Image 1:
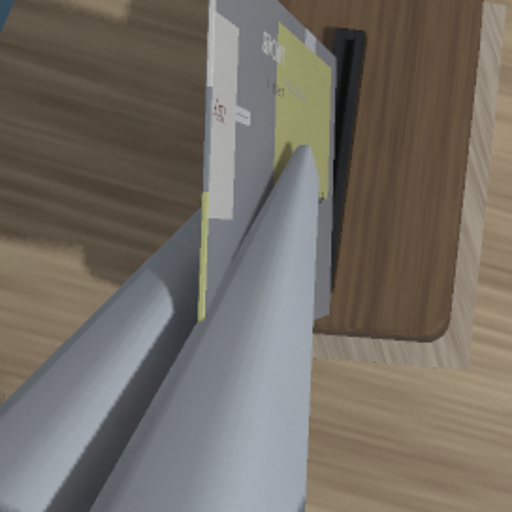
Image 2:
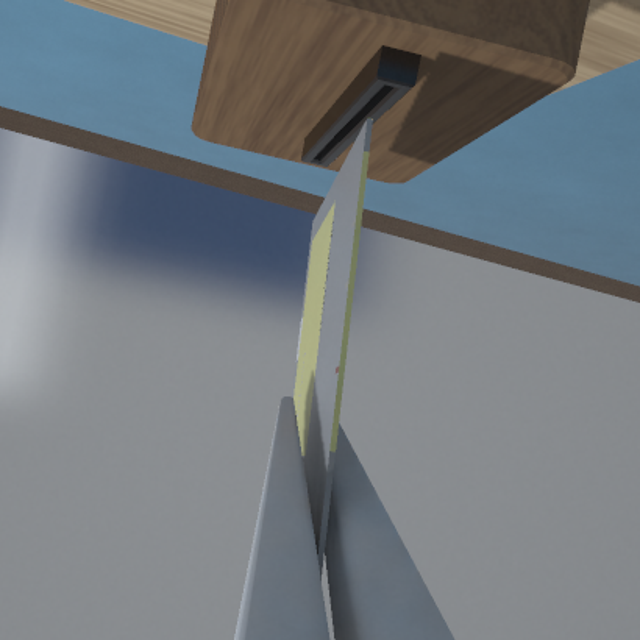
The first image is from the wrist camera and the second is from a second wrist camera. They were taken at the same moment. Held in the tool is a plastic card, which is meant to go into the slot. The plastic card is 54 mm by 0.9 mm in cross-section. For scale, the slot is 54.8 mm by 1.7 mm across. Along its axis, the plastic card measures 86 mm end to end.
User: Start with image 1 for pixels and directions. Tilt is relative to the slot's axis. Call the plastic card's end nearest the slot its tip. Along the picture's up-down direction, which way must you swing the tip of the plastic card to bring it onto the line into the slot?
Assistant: Downward

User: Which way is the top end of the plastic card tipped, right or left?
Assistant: It's tipped left.

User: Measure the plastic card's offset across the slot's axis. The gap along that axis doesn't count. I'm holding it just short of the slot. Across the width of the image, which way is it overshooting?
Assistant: To the right.

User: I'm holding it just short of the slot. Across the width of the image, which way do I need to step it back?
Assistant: To the left.

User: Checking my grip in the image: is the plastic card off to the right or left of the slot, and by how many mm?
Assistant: Right, 1.2 mm

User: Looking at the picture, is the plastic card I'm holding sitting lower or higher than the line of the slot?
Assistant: lower

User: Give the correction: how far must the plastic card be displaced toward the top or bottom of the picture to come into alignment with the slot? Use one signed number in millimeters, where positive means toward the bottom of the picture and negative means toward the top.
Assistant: -8.7 mm

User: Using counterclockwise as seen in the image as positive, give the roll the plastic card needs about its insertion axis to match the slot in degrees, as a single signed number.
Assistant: -5

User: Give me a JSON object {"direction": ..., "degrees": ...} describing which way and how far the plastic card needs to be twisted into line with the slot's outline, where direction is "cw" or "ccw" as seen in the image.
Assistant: {"direction": "cw", "degrees": 5}

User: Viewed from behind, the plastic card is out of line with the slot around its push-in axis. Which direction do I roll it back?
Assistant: Clockwise
